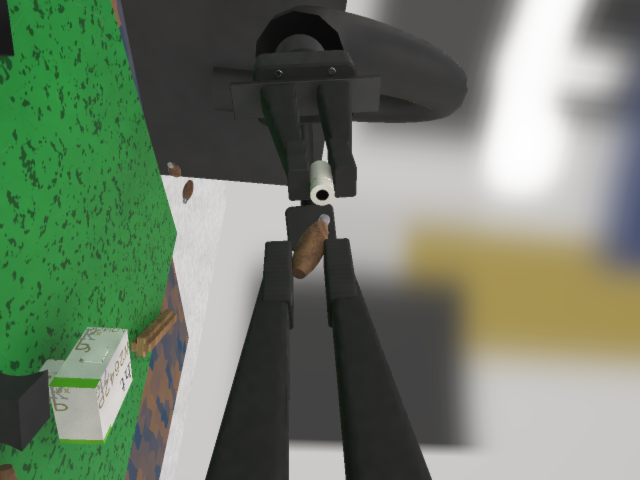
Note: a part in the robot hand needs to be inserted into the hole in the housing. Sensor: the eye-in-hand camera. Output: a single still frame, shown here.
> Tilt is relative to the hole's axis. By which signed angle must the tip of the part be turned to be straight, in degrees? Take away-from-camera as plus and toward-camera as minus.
+2.1°
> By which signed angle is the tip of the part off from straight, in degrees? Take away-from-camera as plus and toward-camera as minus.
-2.1°
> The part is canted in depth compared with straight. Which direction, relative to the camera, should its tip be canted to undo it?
Away from the camera
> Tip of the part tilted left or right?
Right
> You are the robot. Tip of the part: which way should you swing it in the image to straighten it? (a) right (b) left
b
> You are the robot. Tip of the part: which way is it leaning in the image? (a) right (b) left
a
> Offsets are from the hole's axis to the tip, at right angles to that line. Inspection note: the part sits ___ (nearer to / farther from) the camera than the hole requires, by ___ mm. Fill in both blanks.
Farther from, 4.4 mm
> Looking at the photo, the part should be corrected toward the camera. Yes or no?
Yes
